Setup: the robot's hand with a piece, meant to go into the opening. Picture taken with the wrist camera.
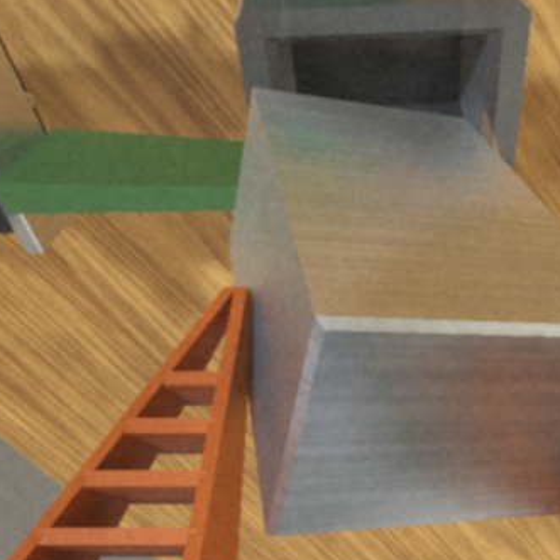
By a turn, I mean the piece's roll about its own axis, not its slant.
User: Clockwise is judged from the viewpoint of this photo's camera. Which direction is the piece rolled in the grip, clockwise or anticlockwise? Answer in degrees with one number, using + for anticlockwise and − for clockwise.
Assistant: -14

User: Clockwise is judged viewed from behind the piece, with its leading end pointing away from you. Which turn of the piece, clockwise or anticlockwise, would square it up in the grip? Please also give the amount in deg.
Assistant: anticlockwise, 14 deg
